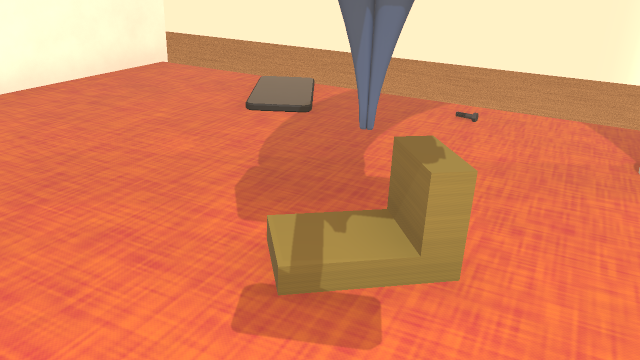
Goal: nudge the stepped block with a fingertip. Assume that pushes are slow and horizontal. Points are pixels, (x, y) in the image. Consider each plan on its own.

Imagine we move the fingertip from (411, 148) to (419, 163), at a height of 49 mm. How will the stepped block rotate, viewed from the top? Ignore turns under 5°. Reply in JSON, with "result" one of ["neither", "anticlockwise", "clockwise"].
{"result": "clockwise"}

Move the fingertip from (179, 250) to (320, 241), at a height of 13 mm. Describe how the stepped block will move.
It slides along with almost no turn.

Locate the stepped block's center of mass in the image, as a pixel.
(386, 224)

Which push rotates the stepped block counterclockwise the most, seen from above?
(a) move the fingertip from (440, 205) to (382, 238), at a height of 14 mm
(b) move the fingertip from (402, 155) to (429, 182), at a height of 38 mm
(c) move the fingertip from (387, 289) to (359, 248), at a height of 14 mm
(a)
